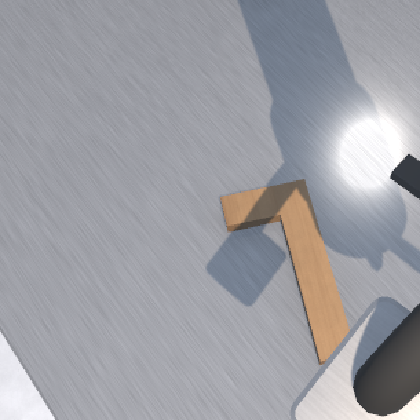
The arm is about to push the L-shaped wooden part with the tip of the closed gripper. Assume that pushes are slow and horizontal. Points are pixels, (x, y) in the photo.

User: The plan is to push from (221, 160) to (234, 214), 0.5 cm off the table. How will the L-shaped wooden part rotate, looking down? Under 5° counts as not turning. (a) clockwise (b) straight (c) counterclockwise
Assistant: c
